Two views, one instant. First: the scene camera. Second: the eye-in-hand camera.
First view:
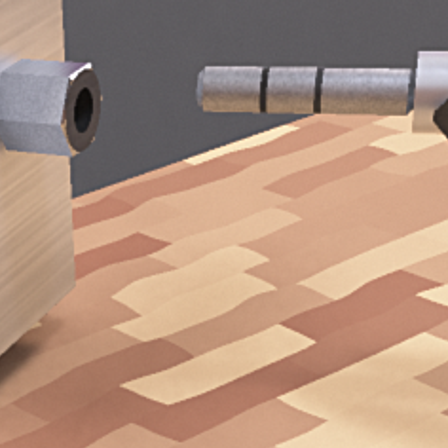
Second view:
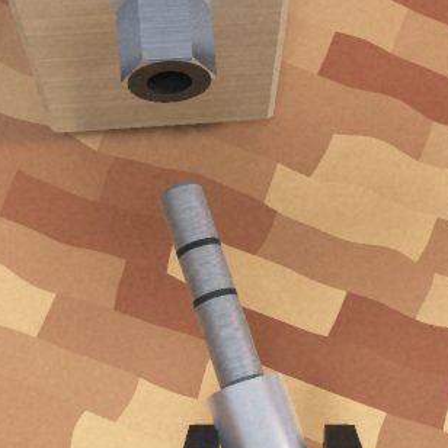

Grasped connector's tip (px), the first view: (199, 88)
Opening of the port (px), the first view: (83, 110)
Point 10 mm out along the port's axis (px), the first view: (144, 115)
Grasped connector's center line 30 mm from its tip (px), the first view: (415, 92)
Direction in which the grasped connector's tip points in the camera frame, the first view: [-0.95, -0.09, 0.29]
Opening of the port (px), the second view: (169, 82)
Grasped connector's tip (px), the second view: (178, 188)
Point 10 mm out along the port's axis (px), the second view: (174, 145)
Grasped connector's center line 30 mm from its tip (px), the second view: (244, 387)
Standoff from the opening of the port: 1.9 cm
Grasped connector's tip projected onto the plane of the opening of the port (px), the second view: (168, 66)
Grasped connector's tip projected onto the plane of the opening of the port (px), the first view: (82, 80)

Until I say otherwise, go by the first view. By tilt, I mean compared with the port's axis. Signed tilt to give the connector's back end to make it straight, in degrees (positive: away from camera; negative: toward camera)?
-13°

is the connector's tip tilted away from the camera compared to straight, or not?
no

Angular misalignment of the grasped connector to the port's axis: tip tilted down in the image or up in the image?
Down

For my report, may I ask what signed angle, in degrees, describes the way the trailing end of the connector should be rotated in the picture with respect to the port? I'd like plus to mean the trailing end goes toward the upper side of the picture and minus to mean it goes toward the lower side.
-3°

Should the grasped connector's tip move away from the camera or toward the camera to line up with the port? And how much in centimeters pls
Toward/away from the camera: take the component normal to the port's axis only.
Away, 0.1 cm

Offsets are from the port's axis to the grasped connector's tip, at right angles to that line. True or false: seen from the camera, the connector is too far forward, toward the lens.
True
